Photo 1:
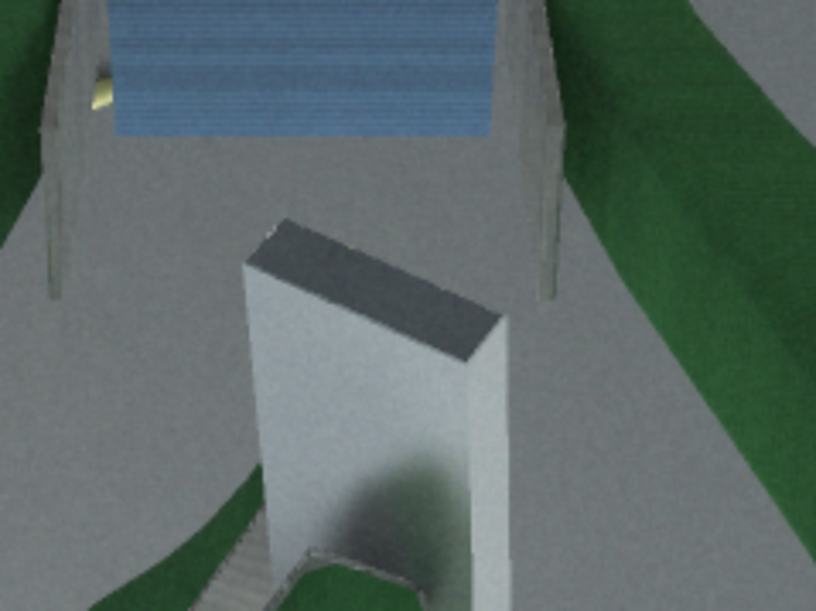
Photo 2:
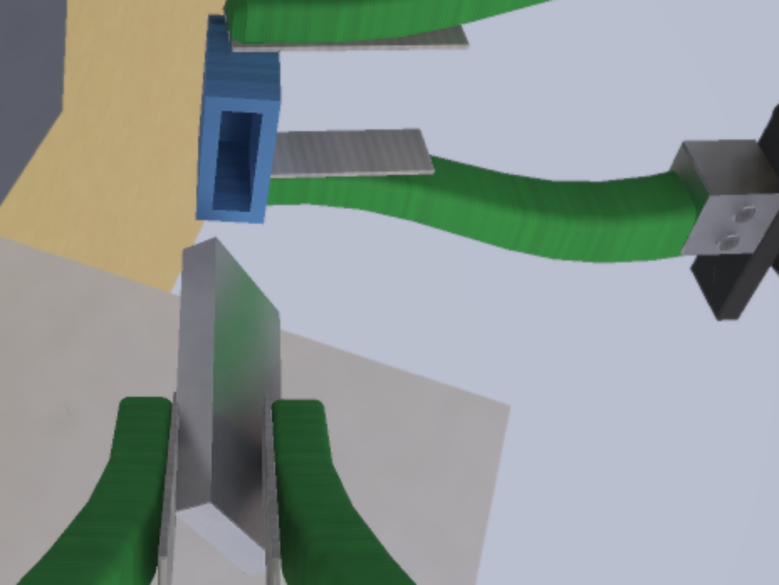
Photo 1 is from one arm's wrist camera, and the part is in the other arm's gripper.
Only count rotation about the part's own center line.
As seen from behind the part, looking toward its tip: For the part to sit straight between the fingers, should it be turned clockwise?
yes
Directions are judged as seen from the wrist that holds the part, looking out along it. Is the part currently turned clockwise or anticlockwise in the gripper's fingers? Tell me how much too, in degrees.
30° anticlockwise
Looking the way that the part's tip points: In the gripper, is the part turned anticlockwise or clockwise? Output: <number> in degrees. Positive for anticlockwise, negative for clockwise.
30
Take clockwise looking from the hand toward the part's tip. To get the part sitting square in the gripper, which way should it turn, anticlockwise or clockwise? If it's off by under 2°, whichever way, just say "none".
clockwise
